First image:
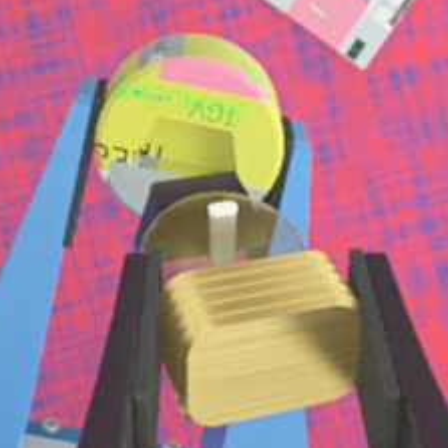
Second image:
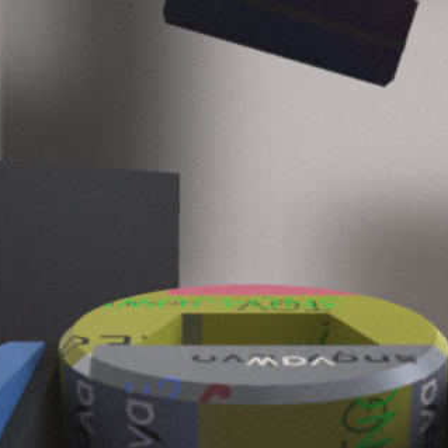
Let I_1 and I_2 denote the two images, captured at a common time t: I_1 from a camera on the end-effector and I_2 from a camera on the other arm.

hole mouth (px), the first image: (189, 150)
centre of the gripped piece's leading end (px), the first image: (192, 202)
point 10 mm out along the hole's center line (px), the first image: (189, 169)
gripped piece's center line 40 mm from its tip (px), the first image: (258, 330)
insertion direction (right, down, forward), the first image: [-0.01, -0.24, 0.97]
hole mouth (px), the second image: (257, 328)
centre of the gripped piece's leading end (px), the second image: (263, 48)
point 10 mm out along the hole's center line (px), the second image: (257, 238)
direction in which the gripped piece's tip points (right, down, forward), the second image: [-0.29, 0.92, 0.28]
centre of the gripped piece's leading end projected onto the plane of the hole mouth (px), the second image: (260, 323)
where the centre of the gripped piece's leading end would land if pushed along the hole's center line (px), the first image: (194, 141)

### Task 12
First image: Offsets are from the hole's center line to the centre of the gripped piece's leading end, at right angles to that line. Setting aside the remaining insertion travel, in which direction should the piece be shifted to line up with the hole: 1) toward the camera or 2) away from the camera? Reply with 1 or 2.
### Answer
2

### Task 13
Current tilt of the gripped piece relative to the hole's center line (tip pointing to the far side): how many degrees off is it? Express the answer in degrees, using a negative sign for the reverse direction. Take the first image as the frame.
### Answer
-3.6

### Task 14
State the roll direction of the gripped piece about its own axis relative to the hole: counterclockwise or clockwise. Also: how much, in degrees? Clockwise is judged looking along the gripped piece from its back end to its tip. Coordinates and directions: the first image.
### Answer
counterclockwise, 13.5 deg

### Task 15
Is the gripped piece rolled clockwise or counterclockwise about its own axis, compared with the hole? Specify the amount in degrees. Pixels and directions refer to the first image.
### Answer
counterclockwise, 13.5 deg

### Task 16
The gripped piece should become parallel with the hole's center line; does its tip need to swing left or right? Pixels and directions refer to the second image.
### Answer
right

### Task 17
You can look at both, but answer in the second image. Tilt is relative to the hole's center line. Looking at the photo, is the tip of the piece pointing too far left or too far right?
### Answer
It's pointing too far left.
